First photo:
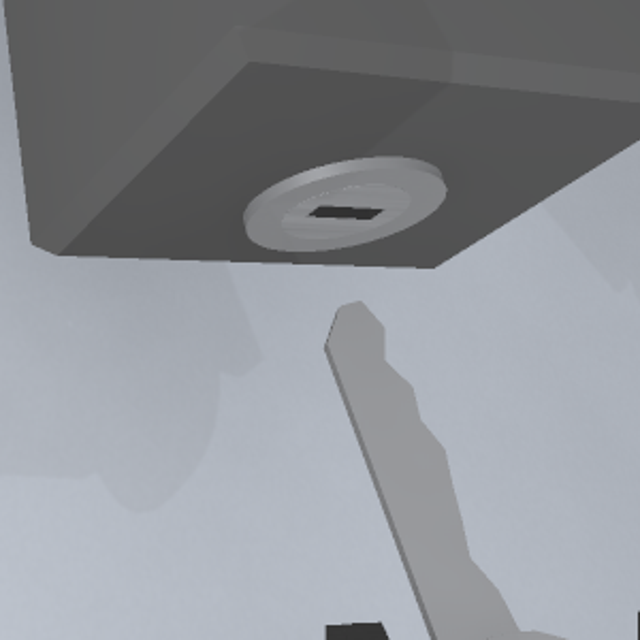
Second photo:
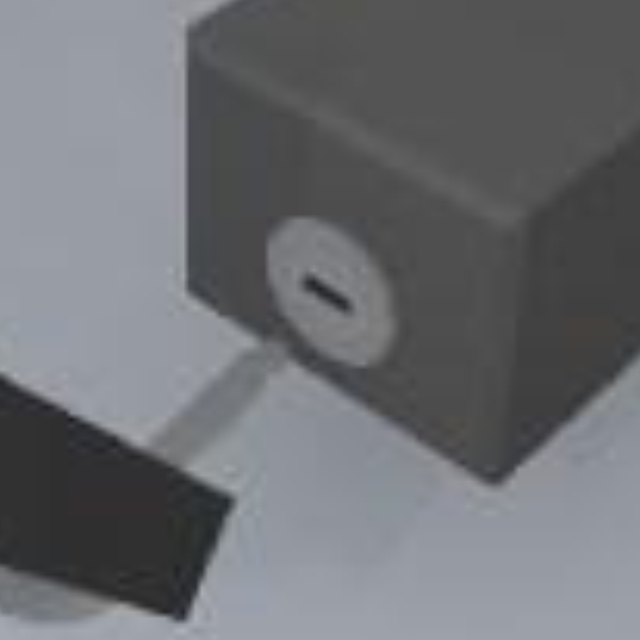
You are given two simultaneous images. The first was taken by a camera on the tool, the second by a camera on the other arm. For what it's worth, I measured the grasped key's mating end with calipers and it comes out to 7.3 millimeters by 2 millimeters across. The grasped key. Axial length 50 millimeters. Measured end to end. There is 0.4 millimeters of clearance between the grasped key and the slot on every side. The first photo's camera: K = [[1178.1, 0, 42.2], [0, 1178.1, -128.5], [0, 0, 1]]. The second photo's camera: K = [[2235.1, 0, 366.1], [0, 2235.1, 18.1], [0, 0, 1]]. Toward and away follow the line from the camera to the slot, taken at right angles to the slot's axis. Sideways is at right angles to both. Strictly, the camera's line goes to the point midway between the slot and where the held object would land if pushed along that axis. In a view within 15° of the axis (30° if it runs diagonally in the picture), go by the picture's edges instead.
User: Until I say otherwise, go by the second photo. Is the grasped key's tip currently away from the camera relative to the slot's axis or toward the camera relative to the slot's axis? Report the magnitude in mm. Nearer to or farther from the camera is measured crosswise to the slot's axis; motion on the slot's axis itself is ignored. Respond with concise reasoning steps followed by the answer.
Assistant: The second photo: tip at (281, 347), slot at (327, 294)
The first photo: tip at (348, 305), slot at (345, 212)
Let g be the gap along the axis, d the offset away from the second photo's camera, and s the offset downward in the second photo
s ≈ 1.7 mm
In the second photo it looks 8.5 mm out along the axis: 0.82 g + 0.57 d = 8.5
In the first photo it looks -2.3 mm across the axis (right is positive): -0.96 d + 0.28 s = -2.3
Solving: g = 8.4 mm, d = 2.9 mm
Answer: Away, 2.9 mm
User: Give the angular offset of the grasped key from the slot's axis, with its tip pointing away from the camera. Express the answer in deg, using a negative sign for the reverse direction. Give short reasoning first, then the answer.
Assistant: If it were straight, the grasped key would be seen about 57° from end-on
It's seen about 53° from end-on
Its rear end leans 57 - 53 = 4° toward the camera, so its tip points away from the camera
Answer: 4
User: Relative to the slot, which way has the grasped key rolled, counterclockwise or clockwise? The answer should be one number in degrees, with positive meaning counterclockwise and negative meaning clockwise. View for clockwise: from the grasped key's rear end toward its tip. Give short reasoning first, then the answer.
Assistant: Across its tip, its midline runs from (278, 340) to (283, 353)
Matched to the slot, that would run from (281, 341) to (280, 352)
So it's rolled about 23° counterclockwise
Answer: 23
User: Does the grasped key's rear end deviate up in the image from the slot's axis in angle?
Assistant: No
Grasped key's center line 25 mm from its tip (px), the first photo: (458, 589)
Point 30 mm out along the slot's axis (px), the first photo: (441, 543)
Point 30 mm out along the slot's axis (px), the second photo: (159, 422)
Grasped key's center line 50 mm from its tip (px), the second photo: (20, 609)
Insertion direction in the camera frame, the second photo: [0.64, -0.42, 0.64]
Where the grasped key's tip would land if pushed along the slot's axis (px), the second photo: (325, 312)
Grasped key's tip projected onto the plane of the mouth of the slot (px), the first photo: (326, 225)
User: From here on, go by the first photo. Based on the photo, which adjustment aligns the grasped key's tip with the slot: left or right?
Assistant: Right
